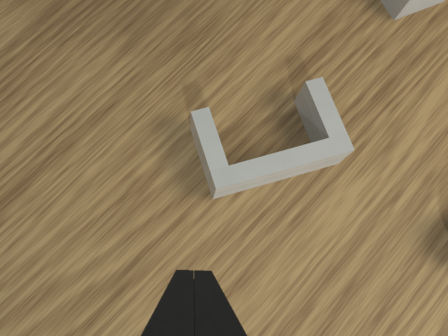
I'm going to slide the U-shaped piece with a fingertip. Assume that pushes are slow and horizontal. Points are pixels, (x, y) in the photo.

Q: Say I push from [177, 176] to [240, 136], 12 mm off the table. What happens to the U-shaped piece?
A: It slides, and turns clockwise by about 10° (seen from above).
